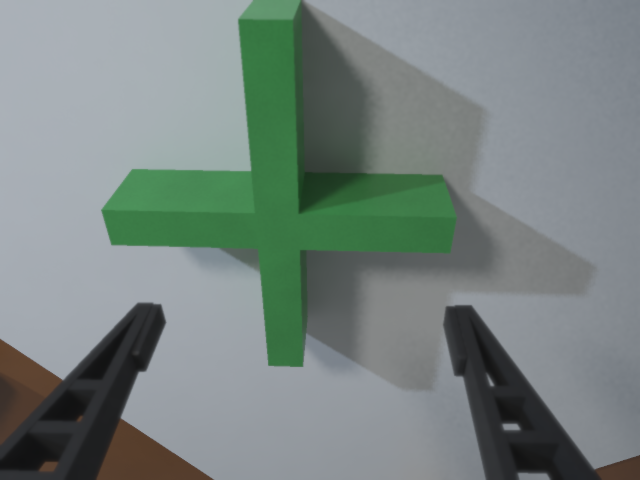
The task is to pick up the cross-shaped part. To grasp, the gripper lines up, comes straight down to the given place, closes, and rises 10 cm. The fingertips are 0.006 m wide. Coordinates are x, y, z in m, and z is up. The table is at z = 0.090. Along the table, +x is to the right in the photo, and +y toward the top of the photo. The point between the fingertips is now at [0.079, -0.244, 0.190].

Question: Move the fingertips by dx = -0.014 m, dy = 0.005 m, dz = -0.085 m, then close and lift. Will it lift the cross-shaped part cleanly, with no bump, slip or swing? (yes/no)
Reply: yes

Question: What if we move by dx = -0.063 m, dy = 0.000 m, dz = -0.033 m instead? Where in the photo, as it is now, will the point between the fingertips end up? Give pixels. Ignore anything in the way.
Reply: [94, 228]

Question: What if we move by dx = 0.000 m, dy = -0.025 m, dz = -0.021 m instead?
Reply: [309, 326]

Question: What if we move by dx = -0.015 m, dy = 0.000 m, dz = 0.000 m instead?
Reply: [237, 311]

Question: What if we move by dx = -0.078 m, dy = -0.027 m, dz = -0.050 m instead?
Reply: [90, 263]

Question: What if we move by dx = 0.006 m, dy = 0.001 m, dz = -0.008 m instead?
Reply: [327, 288]

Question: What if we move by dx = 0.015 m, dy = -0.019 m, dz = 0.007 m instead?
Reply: [363, 392]

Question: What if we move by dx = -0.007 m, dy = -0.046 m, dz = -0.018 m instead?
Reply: [286, 380]
